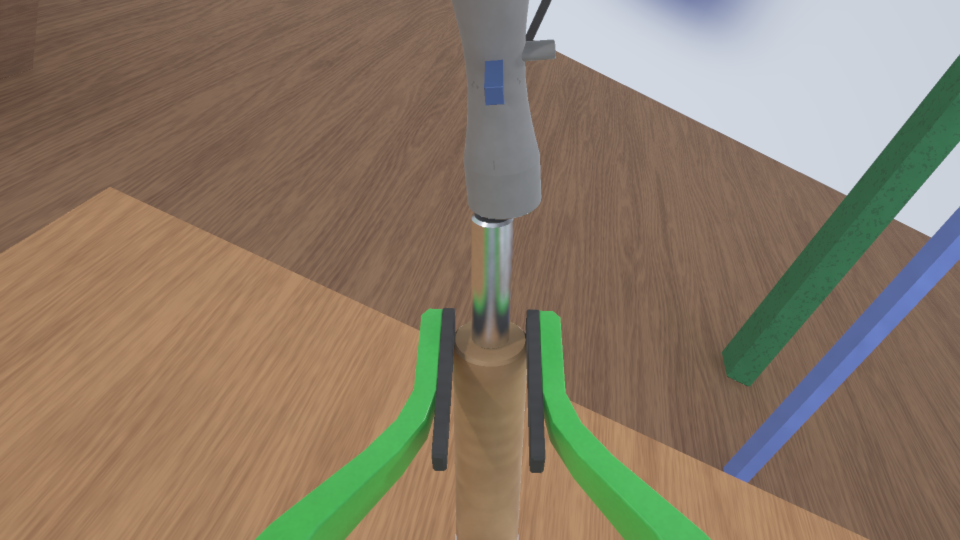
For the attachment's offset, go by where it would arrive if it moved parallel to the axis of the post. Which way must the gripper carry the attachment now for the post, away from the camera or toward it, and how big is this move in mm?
Toward the camera, 3 mm.
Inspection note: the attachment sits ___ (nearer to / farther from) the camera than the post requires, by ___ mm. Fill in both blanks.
Farther from, 3 mm
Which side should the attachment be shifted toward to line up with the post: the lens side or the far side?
the lens side
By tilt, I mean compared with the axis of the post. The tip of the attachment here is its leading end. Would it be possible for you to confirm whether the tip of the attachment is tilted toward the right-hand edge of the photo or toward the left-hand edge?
It is tilted toward the right-hand edge.
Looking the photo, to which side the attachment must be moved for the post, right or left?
Left
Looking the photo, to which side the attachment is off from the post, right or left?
Right
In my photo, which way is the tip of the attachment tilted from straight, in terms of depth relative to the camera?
Away from the camera
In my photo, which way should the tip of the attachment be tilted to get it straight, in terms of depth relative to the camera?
Toward the camera
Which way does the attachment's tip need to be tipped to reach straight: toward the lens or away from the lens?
Toward the lens, by 2.2°.
